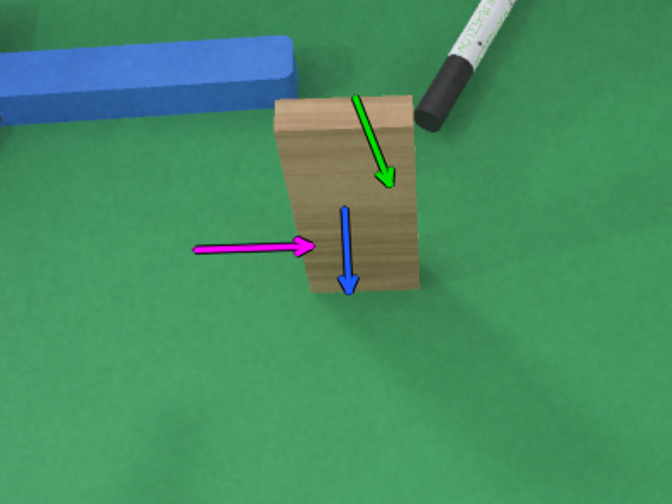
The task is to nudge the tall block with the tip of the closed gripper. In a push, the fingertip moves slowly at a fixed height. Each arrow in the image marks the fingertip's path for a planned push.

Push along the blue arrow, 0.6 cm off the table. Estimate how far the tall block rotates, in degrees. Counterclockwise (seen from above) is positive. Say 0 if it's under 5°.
56
